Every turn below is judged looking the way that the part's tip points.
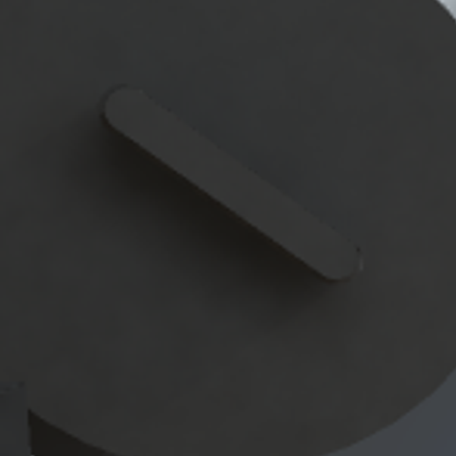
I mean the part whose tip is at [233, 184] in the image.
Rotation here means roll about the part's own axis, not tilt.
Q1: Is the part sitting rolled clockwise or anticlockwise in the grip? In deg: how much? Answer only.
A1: Anticlockwise, 9.4°
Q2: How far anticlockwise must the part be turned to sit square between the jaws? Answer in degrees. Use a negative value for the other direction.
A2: -9.4
